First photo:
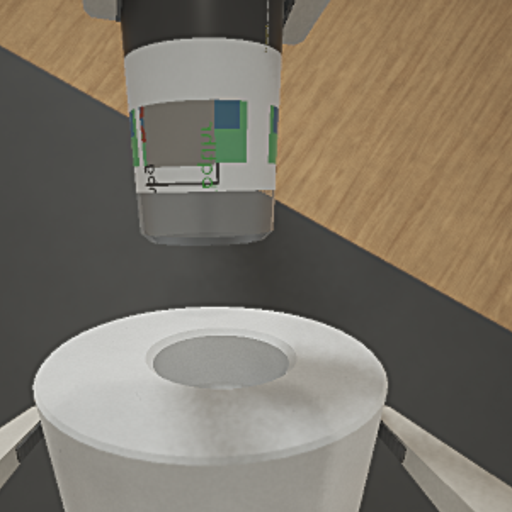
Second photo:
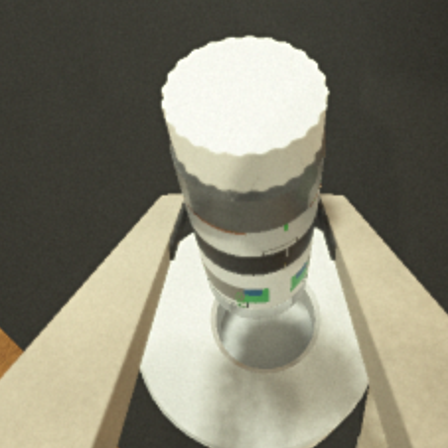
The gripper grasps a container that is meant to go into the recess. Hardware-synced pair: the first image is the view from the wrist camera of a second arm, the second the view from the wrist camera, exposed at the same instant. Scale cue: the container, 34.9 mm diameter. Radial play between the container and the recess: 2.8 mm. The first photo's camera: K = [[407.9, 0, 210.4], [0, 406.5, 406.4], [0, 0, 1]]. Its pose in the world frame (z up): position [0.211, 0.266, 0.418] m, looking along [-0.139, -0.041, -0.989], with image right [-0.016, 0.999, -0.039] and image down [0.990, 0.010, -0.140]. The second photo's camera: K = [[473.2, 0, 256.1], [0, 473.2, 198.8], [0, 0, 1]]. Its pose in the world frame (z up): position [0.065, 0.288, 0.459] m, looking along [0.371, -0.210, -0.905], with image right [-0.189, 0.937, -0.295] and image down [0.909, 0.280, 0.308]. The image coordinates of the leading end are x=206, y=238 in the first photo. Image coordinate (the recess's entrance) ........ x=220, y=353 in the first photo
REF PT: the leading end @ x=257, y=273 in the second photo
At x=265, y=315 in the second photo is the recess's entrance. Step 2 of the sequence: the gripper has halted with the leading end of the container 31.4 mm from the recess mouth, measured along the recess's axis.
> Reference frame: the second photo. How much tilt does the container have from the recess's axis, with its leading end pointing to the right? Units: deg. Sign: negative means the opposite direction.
-1
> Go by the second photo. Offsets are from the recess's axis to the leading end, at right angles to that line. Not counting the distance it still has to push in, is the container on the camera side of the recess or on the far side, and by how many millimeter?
On the far side, 6 mm.
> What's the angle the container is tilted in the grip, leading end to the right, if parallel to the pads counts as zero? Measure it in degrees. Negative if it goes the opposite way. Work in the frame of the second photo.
2
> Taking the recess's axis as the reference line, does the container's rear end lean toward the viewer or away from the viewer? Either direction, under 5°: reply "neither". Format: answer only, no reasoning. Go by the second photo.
neither
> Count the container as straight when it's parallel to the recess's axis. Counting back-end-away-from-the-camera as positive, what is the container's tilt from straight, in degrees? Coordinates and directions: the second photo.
2 degrees
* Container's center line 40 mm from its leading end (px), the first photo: x=202, y=43
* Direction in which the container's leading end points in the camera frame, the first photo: [0.02, 0.88, 0.48]
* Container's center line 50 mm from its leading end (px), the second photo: x=251, y=193
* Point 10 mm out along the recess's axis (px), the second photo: x=264, y=308
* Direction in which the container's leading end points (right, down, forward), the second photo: [0.03, 0.55, 0.83]
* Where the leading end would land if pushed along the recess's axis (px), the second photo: x=260, y=302
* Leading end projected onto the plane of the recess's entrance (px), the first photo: x=208, y=347
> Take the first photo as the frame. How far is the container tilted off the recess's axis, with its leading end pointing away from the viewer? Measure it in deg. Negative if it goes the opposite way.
-2
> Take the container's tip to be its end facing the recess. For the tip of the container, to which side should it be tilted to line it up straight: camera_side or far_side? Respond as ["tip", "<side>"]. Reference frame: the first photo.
["tip", "far_side"]
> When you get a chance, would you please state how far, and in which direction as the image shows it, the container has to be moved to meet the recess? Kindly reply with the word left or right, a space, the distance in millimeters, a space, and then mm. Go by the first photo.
right 4 mm
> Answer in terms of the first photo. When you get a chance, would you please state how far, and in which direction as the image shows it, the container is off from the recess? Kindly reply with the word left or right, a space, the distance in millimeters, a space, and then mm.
left 4 mm
